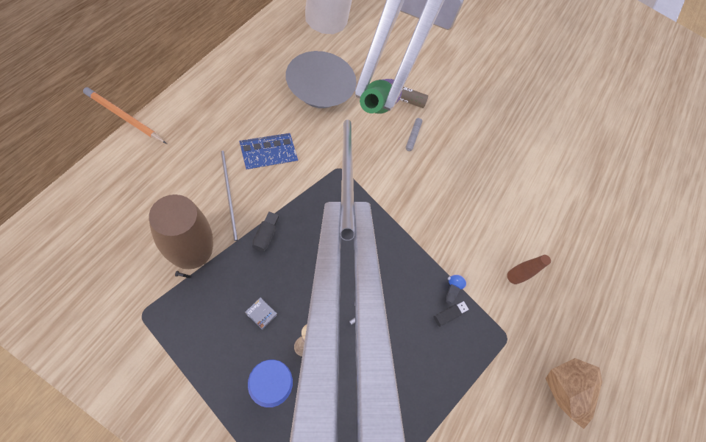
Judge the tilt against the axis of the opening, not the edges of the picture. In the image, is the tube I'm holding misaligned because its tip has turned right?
No

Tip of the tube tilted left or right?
Left

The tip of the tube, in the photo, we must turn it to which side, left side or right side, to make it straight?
right

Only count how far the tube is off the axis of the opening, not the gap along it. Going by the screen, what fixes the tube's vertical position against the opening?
Bring it higher

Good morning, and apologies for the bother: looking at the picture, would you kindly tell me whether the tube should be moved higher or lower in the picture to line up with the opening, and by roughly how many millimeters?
Higher, by 13 mm

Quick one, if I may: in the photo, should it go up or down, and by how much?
Up, 13 mm

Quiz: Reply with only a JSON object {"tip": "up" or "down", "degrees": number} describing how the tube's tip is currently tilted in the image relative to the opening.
{"tip": "up", "degrees": 9}

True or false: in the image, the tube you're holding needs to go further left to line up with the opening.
False
